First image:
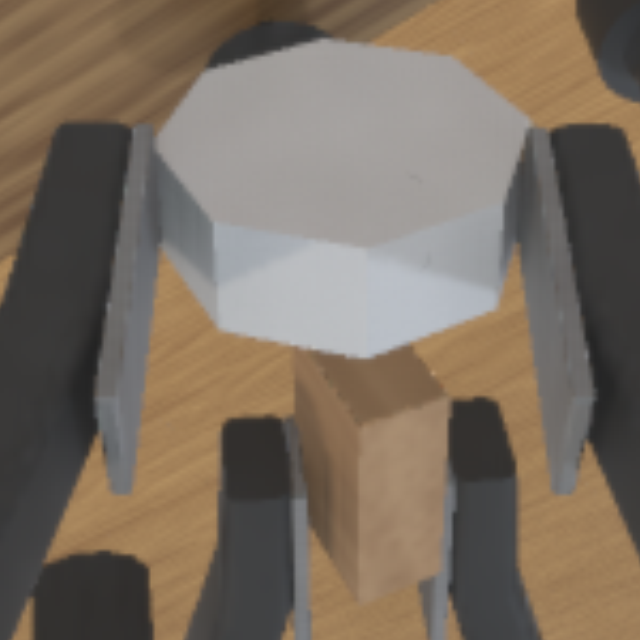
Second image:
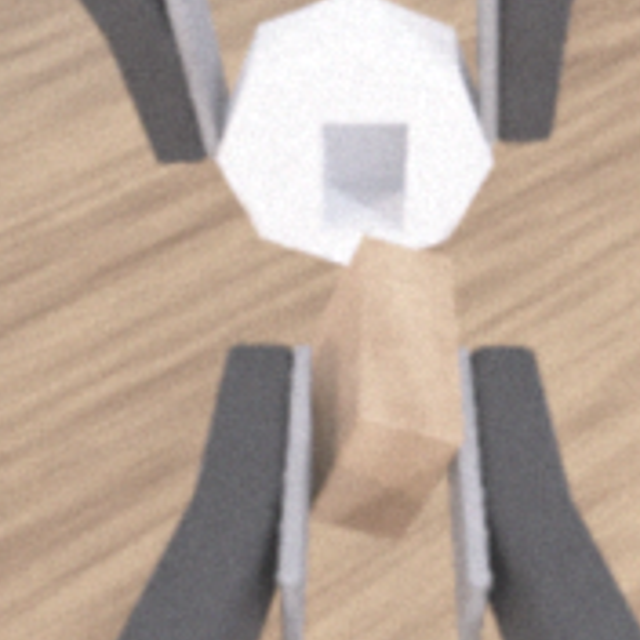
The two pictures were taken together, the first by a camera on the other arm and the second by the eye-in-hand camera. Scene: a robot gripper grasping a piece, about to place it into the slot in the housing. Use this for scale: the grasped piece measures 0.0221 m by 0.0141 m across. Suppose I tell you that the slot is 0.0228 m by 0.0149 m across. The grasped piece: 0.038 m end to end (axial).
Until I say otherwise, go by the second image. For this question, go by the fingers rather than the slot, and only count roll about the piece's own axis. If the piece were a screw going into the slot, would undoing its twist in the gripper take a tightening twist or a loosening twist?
It would take a loosening twist of 20 degrees.
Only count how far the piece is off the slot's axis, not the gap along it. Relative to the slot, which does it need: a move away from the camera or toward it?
toward
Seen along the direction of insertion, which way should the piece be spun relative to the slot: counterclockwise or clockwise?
It should be spun counterclockwise.
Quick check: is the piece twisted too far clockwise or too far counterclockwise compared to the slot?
clockwise
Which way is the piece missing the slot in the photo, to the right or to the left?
It's missing it to the right.
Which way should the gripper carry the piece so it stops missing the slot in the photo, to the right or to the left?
It should carry it to the left.
